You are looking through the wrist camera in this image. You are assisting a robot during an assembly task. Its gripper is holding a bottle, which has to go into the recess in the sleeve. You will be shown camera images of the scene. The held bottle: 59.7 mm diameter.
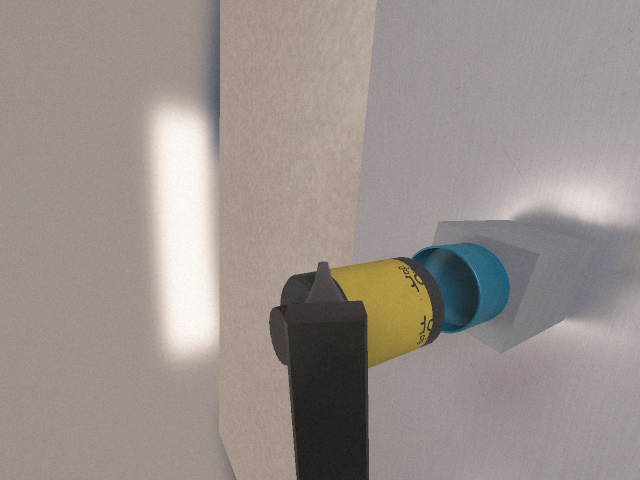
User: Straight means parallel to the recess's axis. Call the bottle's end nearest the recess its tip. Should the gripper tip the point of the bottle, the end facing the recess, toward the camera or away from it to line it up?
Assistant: Away from it
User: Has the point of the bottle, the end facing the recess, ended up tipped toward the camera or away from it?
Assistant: Toward the camera
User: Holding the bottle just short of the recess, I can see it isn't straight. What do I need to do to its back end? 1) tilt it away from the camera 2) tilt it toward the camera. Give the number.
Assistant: 2
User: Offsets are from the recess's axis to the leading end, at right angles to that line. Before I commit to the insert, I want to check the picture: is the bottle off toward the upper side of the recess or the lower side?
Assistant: It's off toward the lower side in the picture.
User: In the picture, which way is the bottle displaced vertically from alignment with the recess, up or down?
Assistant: Down
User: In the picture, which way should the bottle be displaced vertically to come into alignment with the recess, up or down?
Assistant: Up
